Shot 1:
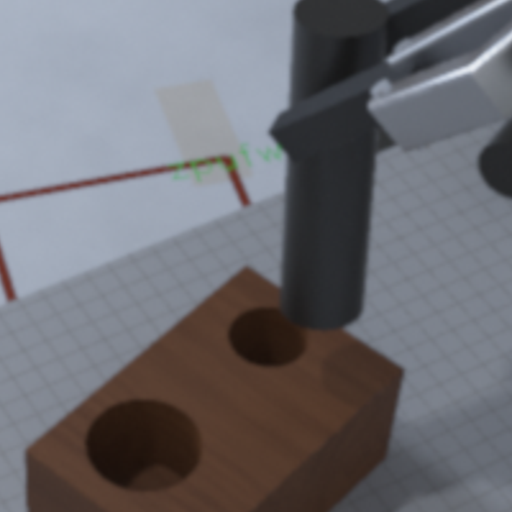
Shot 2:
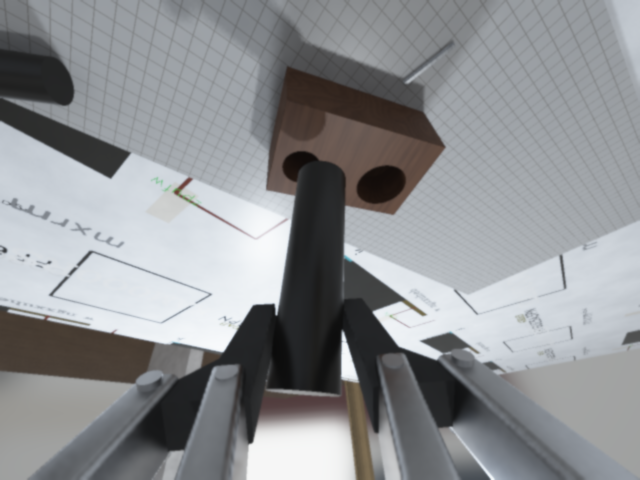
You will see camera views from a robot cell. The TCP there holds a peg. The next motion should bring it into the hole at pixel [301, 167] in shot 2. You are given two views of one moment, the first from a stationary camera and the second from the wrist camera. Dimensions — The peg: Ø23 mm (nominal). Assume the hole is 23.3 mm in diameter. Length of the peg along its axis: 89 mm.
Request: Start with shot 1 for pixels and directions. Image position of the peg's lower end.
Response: (321, 304)

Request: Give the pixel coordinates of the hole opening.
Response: (268, 336)

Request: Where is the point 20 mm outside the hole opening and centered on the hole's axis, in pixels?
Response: (274, 290)

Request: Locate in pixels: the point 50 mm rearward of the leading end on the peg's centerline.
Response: (331, 149)

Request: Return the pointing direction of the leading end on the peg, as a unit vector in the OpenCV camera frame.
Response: [0.04, 0.73, 0.68]

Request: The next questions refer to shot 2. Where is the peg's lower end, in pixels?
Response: (321, 179)

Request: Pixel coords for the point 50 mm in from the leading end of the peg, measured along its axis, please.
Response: (313, 274)

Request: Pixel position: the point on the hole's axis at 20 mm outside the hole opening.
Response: (302, 190)

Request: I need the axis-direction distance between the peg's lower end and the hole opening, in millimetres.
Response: 31.6 mm

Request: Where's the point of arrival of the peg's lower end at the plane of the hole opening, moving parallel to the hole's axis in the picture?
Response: (317, 142)

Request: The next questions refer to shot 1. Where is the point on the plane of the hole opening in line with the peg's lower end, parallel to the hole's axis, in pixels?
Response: (310, 378)

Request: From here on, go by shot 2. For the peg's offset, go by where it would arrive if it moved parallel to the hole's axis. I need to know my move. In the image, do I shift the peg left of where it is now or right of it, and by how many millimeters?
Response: Left of it, 10.2 mm

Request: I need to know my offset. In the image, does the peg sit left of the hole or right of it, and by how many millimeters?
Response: Right of it, 10.2 mm

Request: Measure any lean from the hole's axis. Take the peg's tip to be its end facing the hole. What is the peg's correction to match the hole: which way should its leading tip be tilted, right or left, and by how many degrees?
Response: Left, 8 degrees

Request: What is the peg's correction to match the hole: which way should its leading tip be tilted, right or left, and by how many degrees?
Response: Left, 8 degrees

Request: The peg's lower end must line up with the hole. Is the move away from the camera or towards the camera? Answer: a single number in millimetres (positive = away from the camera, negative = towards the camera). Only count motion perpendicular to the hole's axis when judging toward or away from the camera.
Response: 16.0

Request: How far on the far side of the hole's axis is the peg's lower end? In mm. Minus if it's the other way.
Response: -16.0

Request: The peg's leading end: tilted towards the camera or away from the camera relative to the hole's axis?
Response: towards
